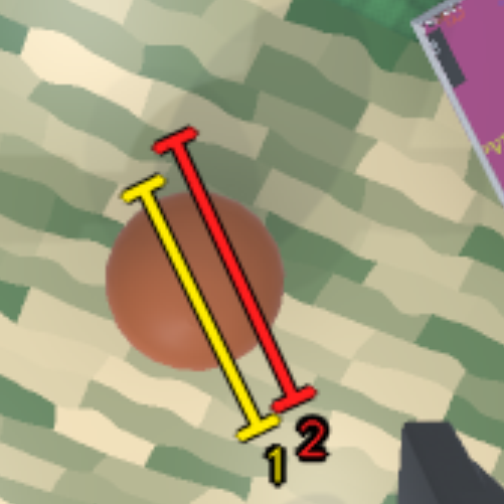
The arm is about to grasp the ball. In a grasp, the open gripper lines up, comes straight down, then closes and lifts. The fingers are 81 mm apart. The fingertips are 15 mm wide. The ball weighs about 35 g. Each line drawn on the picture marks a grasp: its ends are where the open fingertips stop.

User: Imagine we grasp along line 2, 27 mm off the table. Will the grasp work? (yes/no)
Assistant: yes
